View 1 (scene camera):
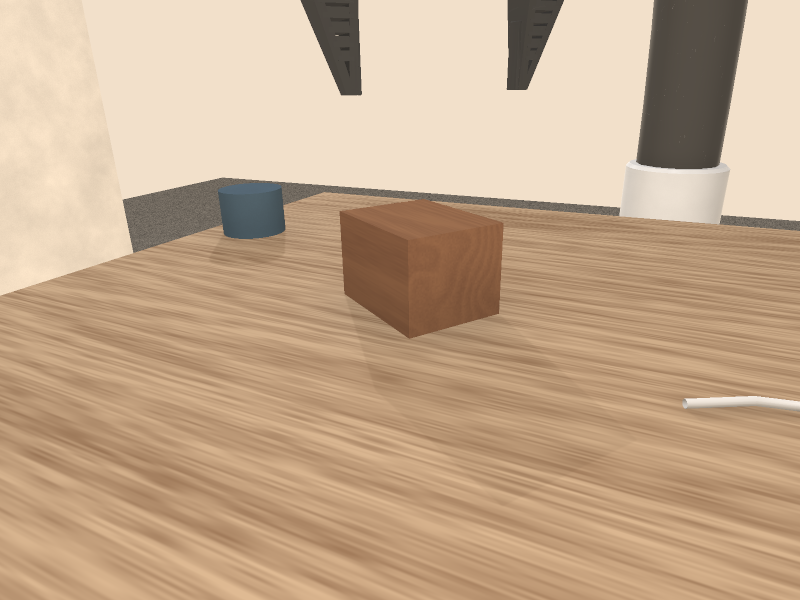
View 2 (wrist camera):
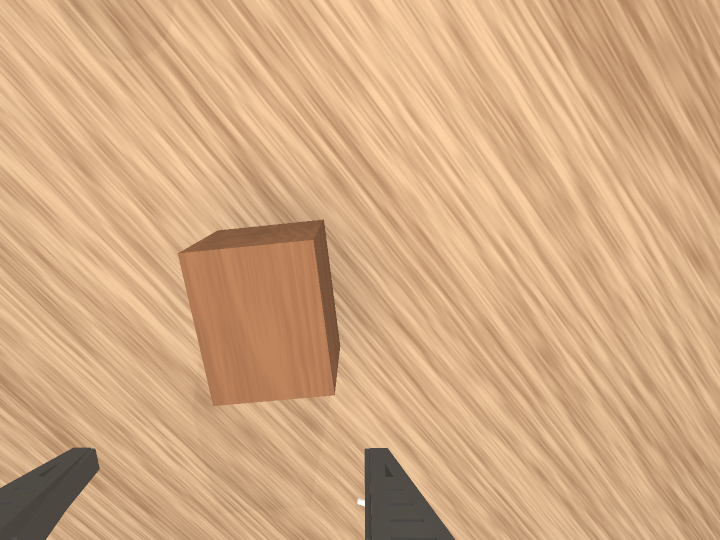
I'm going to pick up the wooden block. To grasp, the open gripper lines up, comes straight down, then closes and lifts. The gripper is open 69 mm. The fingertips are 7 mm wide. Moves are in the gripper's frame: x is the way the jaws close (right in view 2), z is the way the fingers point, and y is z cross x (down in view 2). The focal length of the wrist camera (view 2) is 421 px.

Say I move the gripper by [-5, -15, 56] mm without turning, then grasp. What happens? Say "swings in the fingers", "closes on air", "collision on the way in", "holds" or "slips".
holds
